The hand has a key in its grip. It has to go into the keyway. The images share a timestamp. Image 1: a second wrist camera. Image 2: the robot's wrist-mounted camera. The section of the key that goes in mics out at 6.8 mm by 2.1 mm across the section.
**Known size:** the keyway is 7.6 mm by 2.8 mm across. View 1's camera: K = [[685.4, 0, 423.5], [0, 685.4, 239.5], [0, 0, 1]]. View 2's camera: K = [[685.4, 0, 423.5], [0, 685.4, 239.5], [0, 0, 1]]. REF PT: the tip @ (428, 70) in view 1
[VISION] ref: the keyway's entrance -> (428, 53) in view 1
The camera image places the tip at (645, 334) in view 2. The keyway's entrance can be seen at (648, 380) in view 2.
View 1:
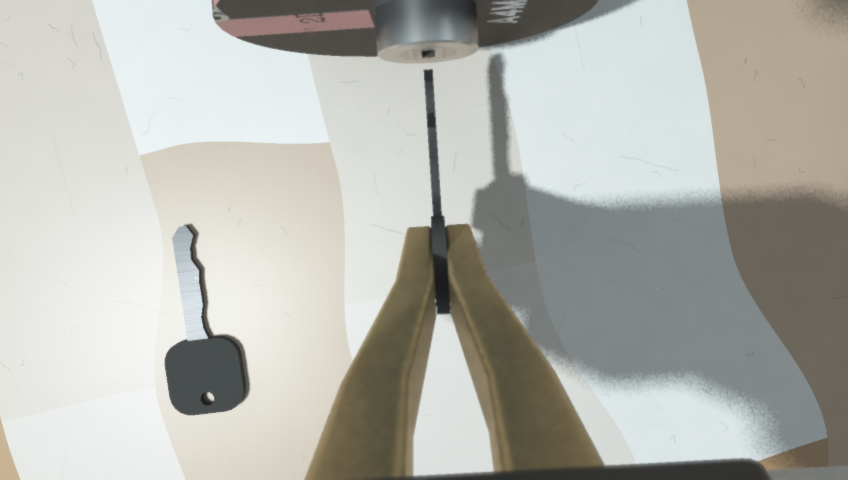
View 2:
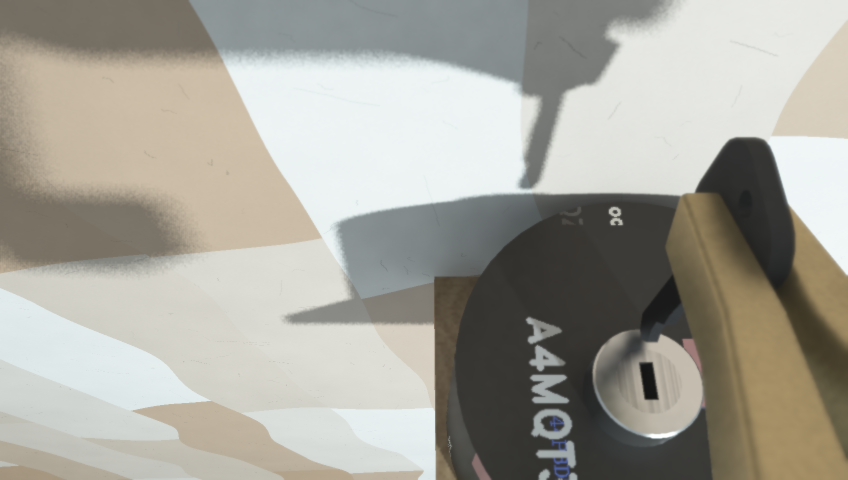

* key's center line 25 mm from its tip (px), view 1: (435, 180)
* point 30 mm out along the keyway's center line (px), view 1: (436, 193)
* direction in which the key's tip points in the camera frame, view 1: [-0.07, -1.00, -0.06]
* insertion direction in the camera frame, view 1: [-0.06, -1.00, -0.07]
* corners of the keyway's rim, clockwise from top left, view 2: (638, 362), (652, 362), (658, 400), (644, 400)
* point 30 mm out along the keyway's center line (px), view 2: (705, 326)
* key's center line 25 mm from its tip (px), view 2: (689, 283)
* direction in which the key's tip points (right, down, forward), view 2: [-0.01, 0.47, 0.88]
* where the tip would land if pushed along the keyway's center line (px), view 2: (643, 337)
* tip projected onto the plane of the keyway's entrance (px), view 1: (427, 61)
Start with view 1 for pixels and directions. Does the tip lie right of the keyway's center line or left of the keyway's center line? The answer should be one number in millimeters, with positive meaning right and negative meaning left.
-0.2
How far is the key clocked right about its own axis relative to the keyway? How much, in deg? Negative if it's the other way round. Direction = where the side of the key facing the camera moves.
0.0
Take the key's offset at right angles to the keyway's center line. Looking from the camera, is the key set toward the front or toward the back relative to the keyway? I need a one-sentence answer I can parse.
It is set toward the back.
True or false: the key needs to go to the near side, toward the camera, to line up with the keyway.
True
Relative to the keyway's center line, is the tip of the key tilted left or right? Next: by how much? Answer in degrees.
0.1° left
